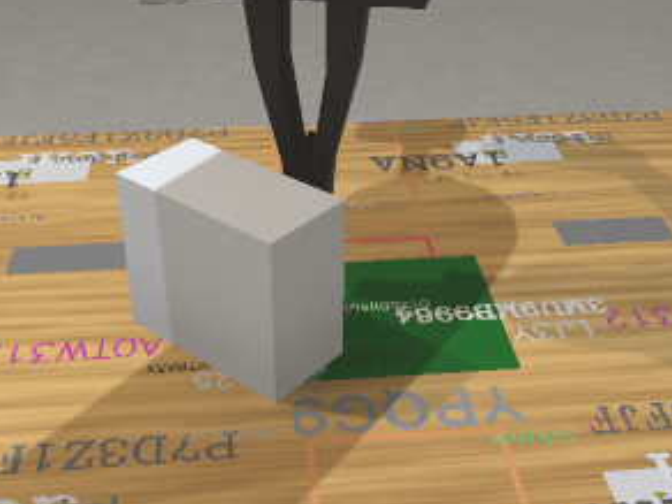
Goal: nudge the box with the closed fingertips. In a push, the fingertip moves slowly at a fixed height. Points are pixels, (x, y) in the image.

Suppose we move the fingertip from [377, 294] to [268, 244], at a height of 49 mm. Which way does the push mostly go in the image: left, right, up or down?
left

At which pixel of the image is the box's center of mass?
[231, 264]

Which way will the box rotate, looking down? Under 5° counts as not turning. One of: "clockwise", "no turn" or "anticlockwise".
no turn
